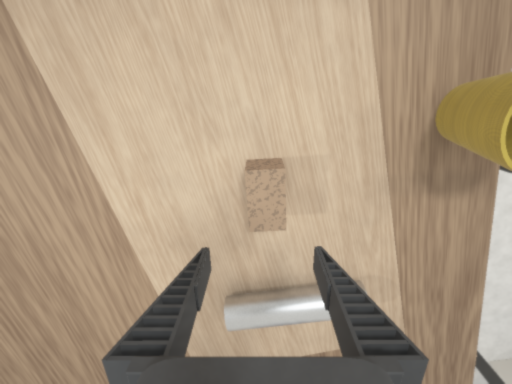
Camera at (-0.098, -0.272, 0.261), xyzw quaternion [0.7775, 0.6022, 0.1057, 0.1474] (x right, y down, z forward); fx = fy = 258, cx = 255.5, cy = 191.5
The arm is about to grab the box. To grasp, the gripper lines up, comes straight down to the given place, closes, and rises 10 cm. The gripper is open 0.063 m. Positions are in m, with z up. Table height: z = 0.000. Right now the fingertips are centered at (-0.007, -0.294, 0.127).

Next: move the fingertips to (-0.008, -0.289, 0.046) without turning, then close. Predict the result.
The fingers miss it, and close on air.

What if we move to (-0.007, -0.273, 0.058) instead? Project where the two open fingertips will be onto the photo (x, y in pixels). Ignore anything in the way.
(248, 204) and (322, 204)

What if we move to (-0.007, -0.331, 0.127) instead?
(155, 270) and (255, 269)

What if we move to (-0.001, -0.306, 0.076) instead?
(210, 229) and (287, 228)

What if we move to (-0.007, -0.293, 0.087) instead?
(221, 226) and (304, 225)
